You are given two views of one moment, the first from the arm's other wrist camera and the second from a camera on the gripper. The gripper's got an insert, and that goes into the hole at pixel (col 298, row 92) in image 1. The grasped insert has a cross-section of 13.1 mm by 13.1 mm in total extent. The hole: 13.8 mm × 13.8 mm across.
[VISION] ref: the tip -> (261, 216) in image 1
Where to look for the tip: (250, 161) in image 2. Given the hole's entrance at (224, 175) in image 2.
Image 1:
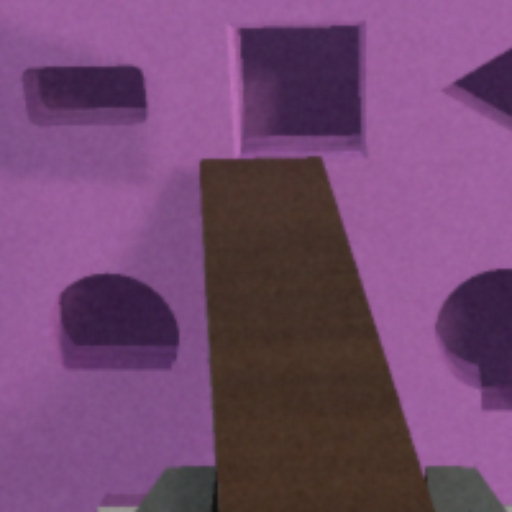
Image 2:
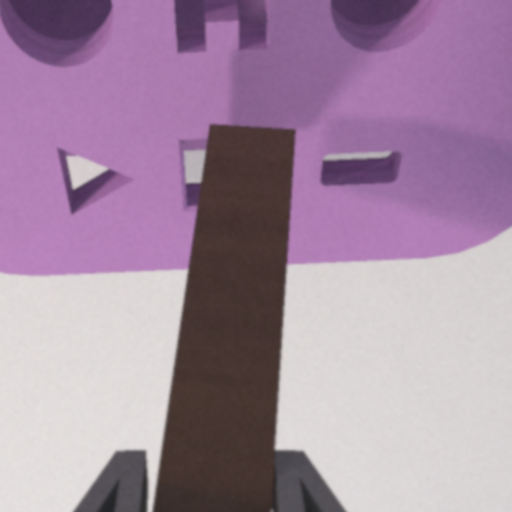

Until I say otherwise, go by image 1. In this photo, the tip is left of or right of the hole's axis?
left
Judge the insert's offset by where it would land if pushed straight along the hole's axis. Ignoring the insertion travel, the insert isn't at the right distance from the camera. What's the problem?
It's too far from the camera.
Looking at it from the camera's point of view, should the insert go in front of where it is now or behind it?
front
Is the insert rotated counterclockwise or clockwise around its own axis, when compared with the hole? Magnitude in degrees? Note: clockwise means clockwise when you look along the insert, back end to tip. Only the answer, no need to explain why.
clockwise, 2°
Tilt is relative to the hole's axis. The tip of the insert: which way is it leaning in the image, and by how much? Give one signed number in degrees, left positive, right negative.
7°
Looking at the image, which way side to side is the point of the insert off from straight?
Left
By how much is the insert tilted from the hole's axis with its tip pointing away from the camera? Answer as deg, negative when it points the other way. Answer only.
2
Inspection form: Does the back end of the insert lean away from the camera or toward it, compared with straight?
The back end leans 2° toward the camera.
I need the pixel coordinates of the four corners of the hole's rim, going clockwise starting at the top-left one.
(233, 29), (359, 27), (360, 153), (240, 155)
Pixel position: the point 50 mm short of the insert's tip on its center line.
(298, 430)
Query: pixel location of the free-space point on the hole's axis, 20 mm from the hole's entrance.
(288, 146)
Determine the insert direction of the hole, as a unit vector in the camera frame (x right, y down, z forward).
[0.04, -0.54, 0.84]
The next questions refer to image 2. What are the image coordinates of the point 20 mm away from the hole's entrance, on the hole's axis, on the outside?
(229, 255)
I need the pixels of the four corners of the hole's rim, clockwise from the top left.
(182, 142), (264, 138), (262, 205), (186, 208)
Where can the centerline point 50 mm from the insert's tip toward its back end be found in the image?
(223, 419)
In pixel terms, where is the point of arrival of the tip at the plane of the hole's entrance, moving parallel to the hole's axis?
(246, 120)
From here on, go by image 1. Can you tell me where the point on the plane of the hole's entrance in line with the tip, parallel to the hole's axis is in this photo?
(268, 185)
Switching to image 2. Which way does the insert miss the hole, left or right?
right
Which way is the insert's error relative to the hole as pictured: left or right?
Right
